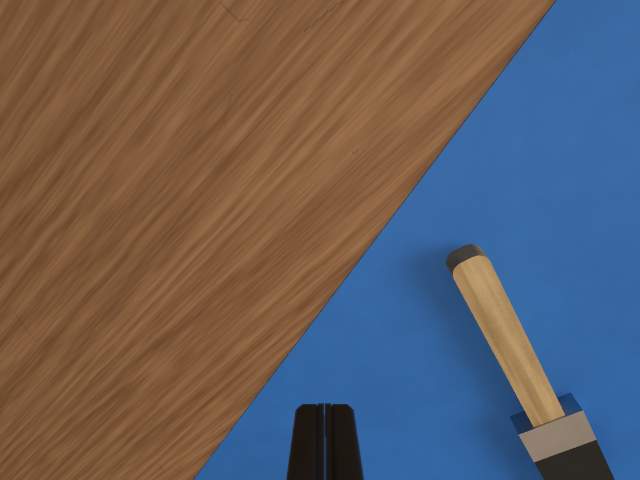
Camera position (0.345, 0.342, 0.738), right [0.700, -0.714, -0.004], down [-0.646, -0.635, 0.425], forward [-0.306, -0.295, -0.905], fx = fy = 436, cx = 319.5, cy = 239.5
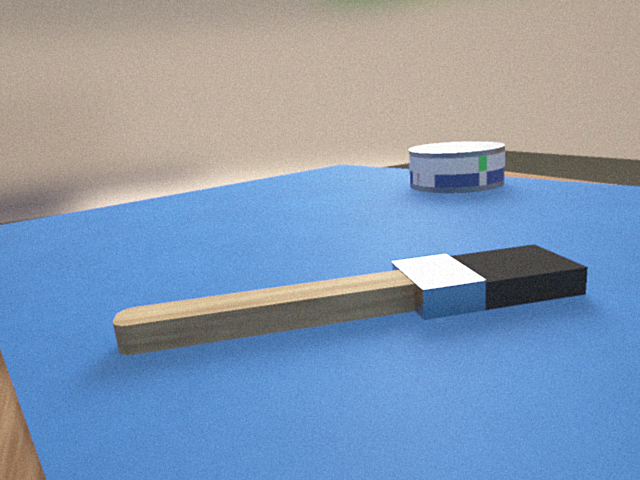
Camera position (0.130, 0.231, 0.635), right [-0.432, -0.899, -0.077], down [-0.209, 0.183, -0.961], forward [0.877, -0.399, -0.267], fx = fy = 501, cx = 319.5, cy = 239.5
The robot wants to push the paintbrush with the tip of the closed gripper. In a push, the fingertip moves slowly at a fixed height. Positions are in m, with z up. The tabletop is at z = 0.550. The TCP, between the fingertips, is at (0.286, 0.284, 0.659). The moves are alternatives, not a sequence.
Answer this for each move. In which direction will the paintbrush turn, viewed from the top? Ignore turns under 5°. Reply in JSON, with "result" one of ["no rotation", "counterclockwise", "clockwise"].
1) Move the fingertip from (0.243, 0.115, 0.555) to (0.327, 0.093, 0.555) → {"result": "counterclockwise"}
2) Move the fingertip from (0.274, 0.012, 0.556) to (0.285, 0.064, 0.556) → {"result": "no rotation"}
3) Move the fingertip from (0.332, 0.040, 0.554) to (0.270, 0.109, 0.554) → {"result": "clockwise"}
